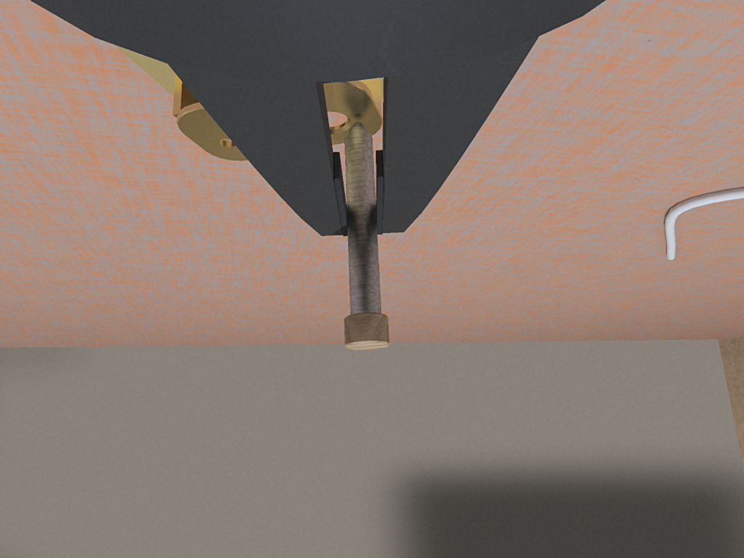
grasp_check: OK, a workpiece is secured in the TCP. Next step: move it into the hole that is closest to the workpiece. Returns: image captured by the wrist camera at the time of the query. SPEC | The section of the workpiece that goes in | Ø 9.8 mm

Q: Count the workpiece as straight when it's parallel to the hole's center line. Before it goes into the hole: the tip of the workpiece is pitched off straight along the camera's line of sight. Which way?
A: Away from the lens

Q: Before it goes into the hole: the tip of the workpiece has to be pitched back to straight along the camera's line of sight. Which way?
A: Toward the lens

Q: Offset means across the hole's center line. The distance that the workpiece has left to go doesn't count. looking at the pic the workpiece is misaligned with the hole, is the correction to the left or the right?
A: to the left

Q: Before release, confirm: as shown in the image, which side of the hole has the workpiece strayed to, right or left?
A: Right

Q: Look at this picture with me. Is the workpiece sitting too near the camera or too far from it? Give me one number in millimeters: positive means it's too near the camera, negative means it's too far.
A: +1.7 mm
